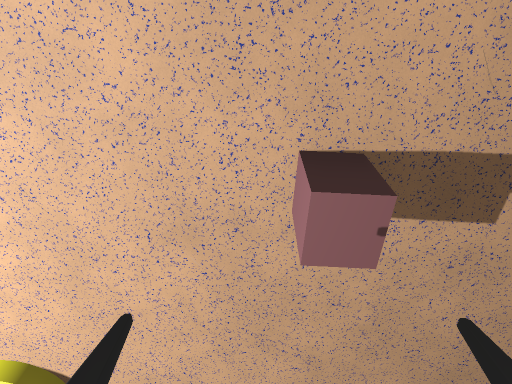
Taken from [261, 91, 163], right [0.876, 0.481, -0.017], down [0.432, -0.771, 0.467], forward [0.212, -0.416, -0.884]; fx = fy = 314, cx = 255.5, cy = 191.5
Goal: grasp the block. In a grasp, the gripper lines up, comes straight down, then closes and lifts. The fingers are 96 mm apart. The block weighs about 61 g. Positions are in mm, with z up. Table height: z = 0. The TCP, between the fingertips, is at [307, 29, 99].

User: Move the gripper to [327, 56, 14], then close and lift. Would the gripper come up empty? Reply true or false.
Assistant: false
